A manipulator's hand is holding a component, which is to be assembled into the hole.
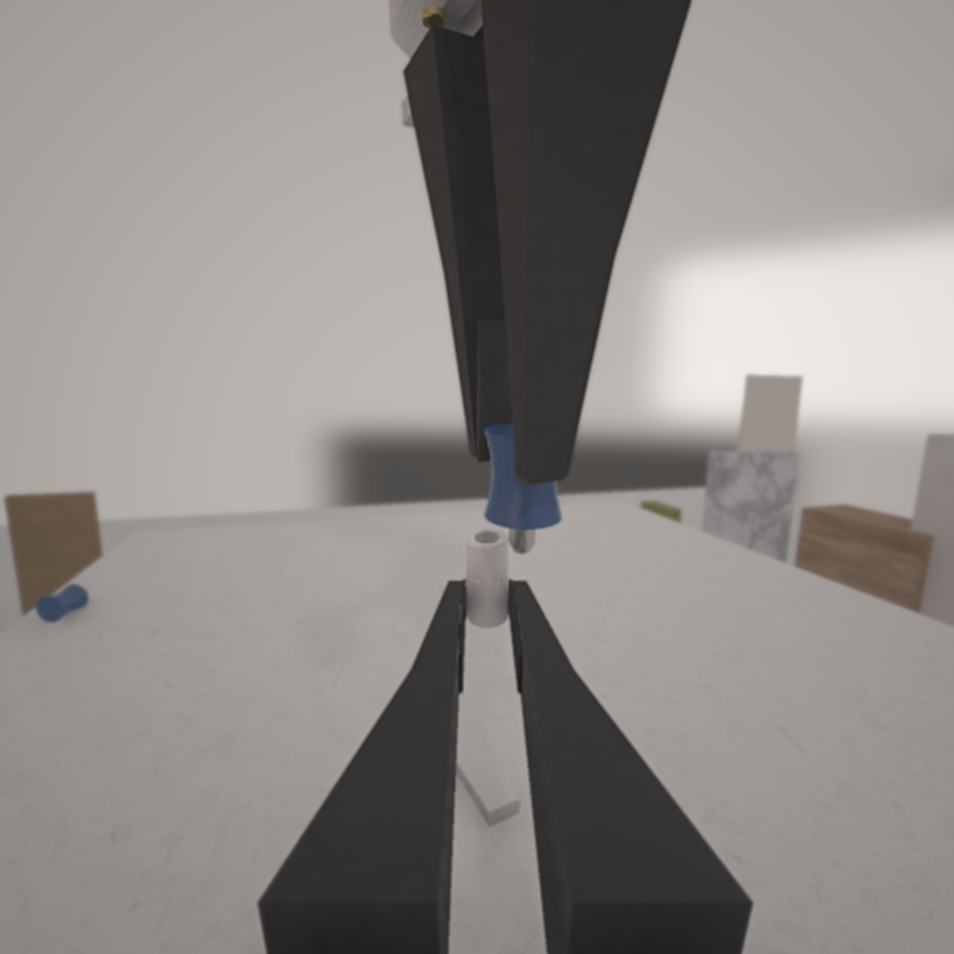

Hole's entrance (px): (486, 536)
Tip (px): (521, 550)
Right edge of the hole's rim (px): (499, 536)
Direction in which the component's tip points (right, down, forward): [0.00, 0.96, 0.27]
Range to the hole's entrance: 12.4 cm
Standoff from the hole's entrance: 1.0 mm
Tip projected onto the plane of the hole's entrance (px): (521, 553)
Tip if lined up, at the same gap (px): (486, 533)
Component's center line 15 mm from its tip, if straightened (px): (522, 491)

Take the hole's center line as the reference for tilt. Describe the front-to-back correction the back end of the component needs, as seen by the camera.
Leaning toward the camera

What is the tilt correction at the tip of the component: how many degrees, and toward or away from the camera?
5° away from the camera

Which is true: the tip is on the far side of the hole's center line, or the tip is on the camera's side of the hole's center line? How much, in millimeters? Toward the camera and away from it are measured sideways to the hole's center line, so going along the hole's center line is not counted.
Camera's side, 8.3 mm

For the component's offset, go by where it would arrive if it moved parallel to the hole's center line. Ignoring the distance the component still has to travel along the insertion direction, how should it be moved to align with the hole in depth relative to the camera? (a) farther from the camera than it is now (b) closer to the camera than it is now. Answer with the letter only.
a
